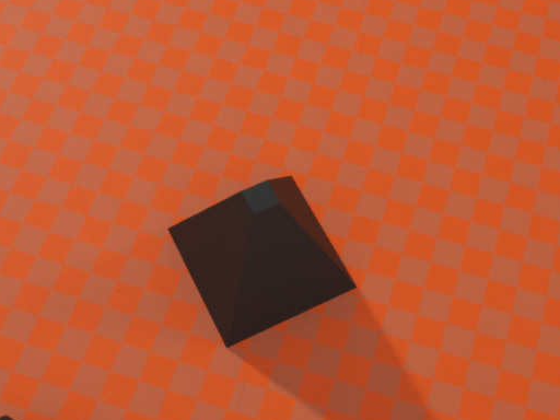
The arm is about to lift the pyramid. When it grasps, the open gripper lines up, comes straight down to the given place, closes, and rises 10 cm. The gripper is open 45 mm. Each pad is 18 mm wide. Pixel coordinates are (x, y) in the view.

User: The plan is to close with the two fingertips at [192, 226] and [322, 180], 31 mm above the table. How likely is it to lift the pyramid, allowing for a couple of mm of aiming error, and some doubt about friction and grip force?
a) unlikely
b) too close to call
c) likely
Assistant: b
